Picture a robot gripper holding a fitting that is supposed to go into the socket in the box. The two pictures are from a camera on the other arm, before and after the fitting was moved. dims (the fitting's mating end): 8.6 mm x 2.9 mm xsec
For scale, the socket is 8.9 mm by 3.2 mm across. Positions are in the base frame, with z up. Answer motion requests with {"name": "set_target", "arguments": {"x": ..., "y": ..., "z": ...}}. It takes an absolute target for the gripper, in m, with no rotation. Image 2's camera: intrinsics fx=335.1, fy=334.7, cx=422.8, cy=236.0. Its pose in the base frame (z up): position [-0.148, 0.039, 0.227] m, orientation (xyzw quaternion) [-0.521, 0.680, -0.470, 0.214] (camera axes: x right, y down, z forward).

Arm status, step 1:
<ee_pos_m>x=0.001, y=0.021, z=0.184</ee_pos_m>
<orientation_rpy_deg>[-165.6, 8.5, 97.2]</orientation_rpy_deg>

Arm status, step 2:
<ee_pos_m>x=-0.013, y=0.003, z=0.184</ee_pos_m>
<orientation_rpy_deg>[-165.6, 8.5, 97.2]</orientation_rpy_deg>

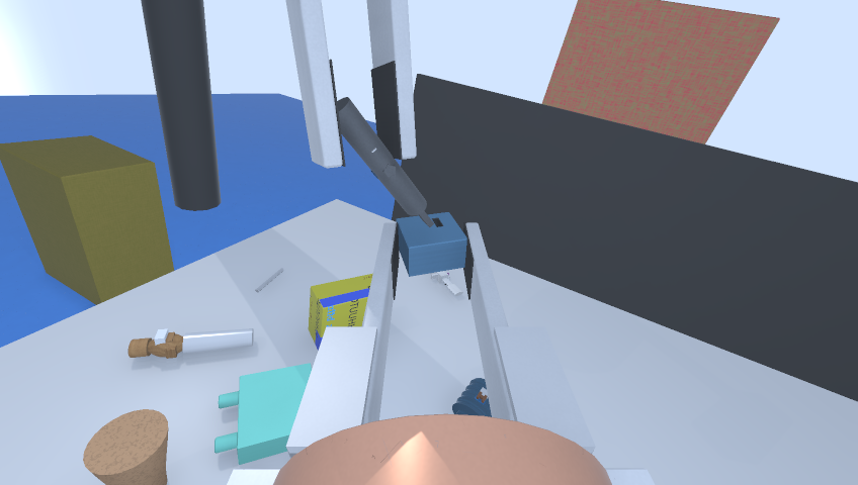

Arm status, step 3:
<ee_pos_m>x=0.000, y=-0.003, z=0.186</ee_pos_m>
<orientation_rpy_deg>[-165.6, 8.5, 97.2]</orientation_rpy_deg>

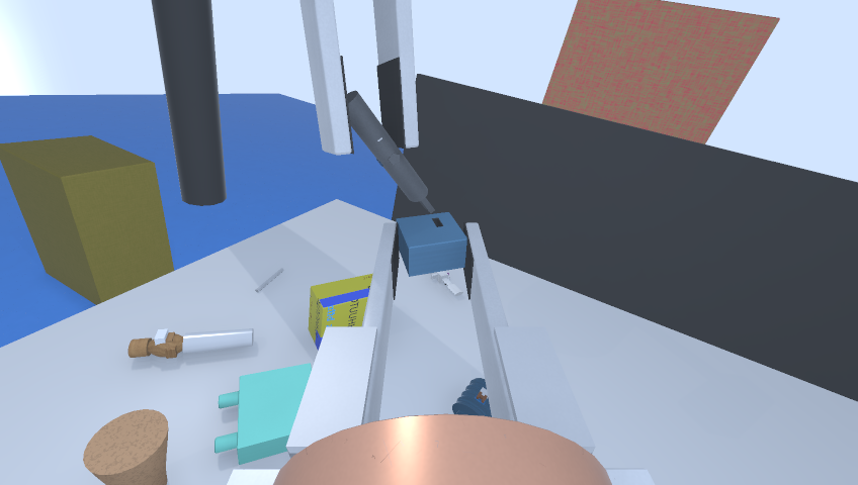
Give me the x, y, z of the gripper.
x=0.000, y=-0.003, z=0.186

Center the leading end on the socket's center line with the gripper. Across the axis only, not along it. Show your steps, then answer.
Now at x=0.000, y=-0.003, z=0.186
Move by x=-0.003, y=-0.003, z=0.001
x: 0.000 - 0.003 = -0.003
y: -0.003 - 0.003 = -0.006
z: 0.186 + 0.001 = 0.187
So: {"name": "set_target", "arguments": {"x": -0.003, "y": -0.006, "z": 0.187}}

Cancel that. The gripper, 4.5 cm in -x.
{"name": "set_target", "arguments": {"x": -0.045, "y": -0.003, "z": 0.186}}
